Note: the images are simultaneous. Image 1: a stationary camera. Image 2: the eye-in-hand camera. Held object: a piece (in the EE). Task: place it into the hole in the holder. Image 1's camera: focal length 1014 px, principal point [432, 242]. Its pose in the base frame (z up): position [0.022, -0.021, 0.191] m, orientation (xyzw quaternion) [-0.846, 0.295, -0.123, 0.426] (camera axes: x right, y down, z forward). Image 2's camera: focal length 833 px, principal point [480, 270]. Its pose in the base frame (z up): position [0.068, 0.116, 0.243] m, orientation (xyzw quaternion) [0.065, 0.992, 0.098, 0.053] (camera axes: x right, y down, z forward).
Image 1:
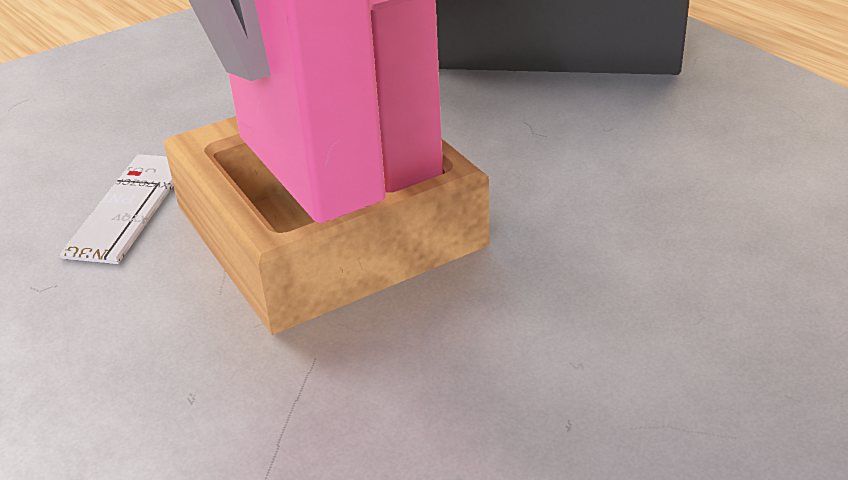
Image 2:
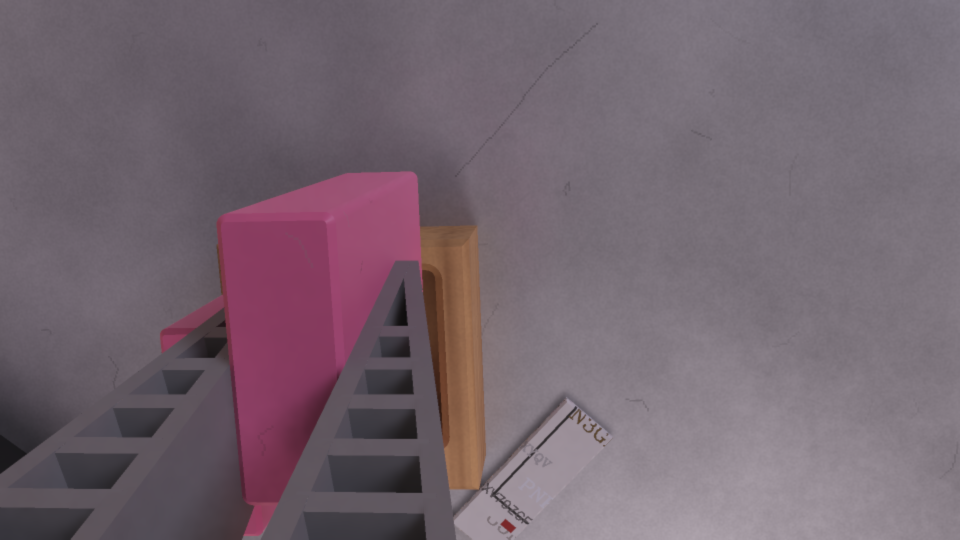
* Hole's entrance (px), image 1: [274, 174]
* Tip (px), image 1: [309, 167]
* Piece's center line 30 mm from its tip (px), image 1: [292, 43]
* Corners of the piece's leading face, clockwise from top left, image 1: [243, 137], [300, 119], [382, 201], [320, 224]
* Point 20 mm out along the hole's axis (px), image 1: [263, 103]
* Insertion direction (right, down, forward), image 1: [0.04, 0.79, 0.61]
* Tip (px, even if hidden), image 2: [385, 269]
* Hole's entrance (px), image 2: [402, 360]
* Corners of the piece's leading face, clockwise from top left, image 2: [346, 177], [413, 175], [422, 359], [357, 359]
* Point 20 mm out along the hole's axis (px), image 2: [385, 388]
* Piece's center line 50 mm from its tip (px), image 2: [320, 332]
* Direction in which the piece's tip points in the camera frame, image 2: [0.09, -0.20, 0.98]
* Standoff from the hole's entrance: 16 mm
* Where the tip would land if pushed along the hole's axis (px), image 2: [398, 256]
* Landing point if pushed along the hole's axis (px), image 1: [317, 226]
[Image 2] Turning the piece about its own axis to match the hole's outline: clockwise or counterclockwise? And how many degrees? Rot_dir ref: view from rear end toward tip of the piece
0°
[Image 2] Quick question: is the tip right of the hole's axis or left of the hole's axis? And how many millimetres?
0 mm
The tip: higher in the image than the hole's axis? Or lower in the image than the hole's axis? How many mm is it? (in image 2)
Higher, 25 mm
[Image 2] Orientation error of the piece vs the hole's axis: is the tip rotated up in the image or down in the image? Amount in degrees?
0°
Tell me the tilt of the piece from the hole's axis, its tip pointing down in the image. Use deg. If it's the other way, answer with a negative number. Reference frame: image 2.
0
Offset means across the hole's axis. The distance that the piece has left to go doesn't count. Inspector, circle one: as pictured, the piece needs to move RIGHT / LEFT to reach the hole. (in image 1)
Left
